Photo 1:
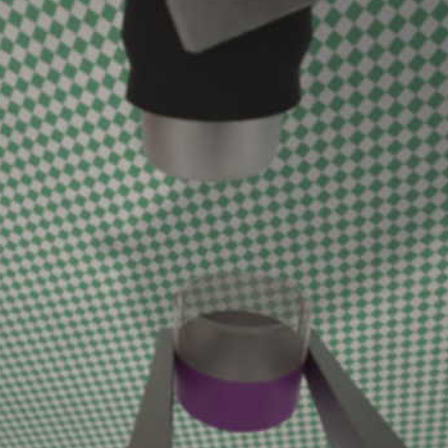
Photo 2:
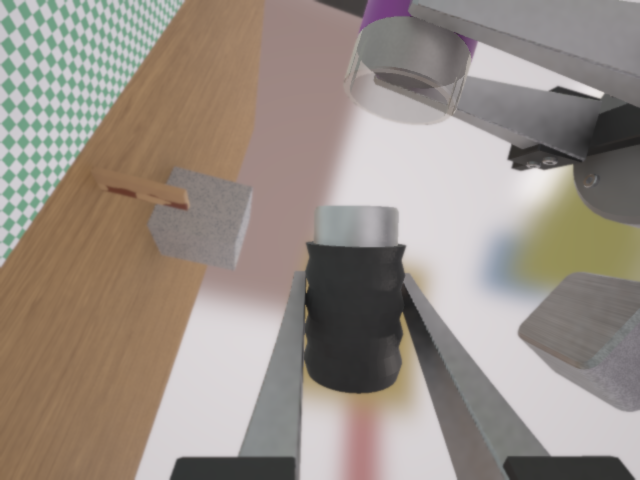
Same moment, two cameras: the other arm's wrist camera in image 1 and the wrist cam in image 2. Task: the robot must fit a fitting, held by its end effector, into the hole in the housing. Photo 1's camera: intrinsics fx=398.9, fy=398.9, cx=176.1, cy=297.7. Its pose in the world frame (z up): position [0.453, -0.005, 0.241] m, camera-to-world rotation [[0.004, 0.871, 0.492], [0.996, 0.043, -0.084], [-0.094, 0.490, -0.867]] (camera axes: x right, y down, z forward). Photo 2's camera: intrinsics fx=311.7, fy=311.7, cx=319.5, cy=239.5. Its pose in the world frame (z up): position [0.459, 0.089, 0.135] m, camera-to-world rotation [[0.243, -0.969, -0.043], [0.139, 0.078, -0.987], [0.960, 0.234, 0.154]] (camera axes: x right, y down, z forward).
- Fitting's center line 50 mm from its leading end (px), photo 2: (351, 364)
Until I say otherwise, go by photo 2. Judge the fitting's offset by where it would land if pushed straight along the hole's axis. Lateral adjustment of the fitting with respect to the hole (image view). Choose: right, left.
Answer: Right
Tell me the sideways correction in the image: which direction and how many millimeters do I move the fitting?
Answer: Right, 2.2 mm
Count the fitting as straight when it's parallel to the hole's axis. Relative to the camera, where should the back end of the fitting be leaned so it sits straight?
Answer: Toward the camera
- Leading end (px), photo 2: (356, 207)
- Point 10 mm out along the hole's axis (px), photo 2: (386, 135)
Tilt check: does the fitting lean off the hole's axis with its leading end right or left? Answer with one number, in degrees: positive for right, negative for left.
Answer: -16
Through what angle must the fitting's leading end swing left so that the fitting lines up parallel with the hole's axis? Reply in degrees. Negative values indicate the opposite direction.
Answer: -16
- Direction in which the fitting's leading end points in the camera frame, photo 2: [0.02, -1.00, -0.06]
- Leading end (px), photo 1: (209, 153)
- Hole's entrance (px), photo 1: (242, 296)
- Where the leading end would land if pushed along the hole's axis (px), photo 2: (386, 110)
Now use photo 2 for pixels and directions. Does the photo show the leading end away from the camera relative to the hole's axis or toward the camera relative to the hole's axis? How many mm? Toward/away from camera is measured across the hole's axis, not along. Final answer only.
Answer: Away, 8.1 mm
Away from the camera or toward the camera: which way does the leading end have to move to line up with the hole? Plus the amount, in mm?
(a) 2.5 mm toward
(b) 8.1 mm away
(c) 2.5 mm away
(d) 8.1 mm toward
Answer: d
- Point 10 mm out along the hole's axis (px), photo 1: (245, 255)
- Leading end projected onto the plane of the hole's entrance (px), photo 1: (205, 294)
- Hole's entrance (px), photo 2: (397, 100)
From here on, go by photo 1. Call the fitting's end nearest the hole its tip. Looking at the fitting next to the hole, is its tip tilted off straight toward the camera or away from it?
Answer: Its tip is tilted off away from the camera.
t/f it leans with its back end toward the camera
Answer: true
